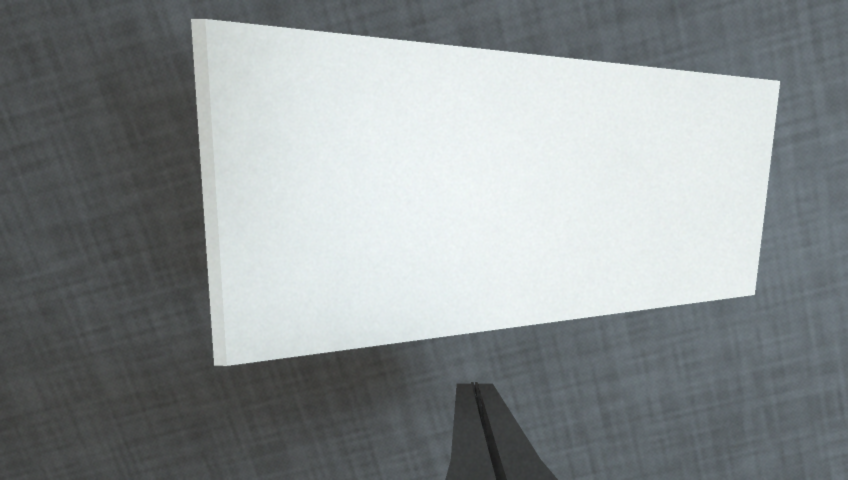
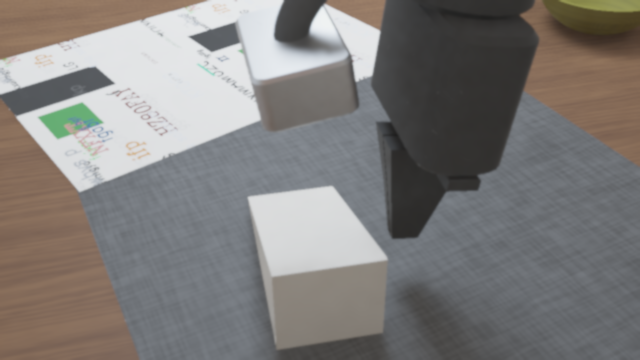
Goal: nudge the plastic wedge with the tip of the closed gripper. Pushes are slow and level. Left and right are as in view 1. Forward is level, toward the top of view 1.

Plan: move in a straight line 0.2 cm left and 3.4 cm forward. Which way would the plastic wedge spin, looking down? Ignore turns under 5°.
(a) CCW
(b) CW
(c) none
c
